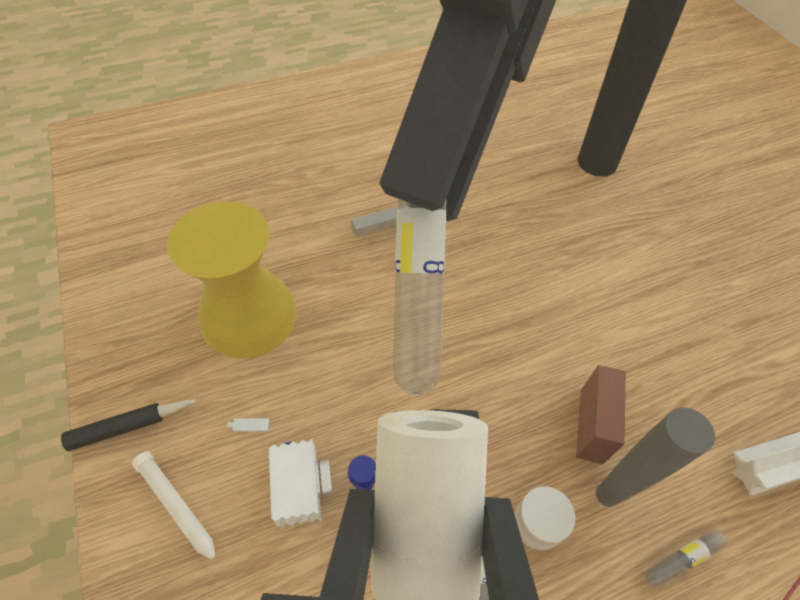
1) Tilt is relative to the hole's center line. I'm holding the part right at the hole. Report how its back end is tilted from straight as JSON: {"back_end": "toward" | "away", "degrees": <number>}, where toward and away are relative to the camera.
{"back_end": "toward", "degrees": 3}

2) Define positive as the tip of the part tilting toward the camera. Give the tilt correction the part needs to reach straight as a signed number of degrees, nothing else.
3

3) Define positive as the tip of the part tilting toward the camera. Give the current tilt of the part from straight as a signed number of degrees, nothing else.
-3

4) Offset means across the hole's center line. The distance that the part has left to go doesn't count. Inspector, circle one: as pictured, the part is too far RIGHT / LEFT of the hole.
Left

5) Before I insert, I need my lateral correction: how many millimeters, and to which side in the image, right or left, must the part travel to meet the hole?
5.1 mm, right
